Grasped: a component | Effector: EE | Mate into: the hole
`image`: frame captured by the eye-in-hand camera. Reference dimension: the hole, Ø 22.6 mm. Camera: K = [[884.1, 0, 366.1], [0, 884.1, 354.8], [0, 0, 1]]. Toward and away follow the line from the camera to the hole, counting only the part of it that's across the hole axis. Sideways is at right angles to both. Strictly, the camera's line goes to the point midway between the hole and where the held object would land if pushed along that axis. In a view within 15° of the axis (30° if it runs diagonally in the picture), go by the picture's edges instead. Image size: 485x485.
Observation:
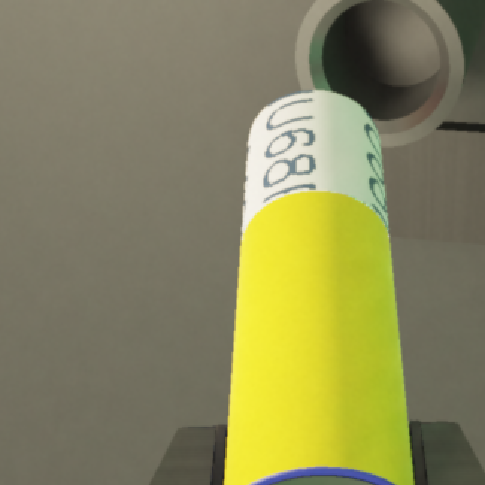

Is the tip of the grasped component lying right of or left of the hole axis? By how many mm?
Left, 2.3 mm

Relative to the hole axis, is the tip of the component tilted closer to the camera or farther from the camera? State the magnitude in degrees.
Closer, 2 degrees

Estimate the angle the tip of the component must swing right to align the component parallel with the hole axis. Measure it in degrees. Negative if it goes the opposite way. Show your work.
Tip at (314, 146)
50 mm back along its center line: (318, 384)
If it were straight, that would be at (207, 320)
The difference has a component of 129.0 px right
At about 8.39 px/mm, that's 129.0 / 8.39 = 15.4 mm
Its tail end leans asin(15.4 / 50) = 18° that way, so its tip points left
=> 18

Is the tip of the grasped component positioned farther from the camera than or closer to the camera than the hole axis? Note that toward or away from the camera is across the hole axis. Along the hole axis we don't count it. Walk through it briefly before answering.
Tip at (314, 146), hole at (378, 66)
Gap along the axis ≈ 31.0 mm
Pushed straight in, it lands at (355, 80)
Its miss has a component of 24.1 px farther from the camera
Scale that way ≈ 5.13 px/mm
Offset = 24.1 / 5.13 = 4.7 mm
=> Farther
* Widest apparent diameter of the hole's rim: 124 px
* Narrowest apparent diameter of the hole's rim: 116 px
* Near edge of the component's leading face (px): (345, 95)
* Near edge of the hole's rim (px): (409, 13)
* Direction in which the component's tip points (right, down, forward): [-0.05, -0.74, 0.67]
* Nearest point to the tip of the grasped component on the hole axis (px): (340, 131)
